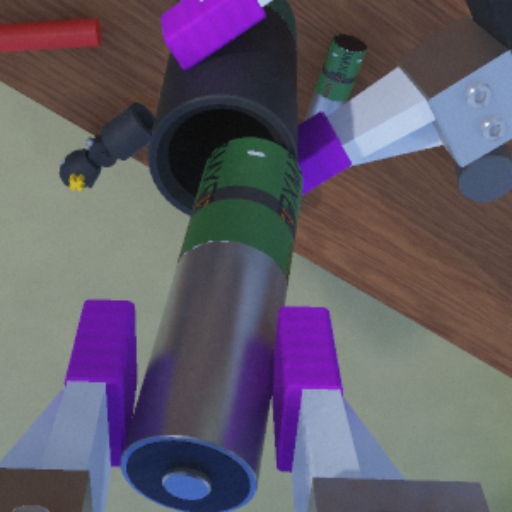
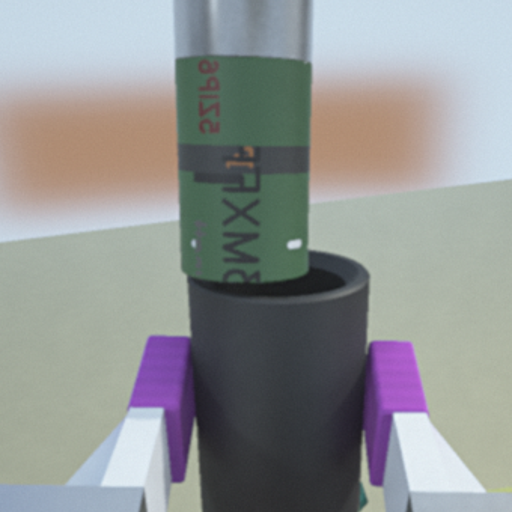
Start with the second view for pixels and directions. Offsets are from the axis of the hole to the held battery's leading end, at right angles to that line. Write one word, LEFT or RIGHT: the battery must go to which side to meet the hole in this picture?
RIGHT
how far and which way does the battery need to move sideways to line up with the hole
5 mm right
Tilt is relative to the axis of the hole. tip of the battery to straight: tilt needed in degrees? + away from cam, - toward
+6°
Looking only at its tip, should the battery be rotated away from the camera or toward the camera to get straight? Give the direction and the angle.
Away from the camera, 6°
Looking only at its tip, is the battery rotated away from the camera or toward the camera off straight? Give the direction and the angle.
Toward the camera, 6°
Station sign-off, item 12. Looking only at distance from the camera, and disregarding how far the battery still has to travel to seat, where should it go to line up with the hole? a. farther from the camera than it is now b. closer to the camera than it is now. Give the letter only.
a
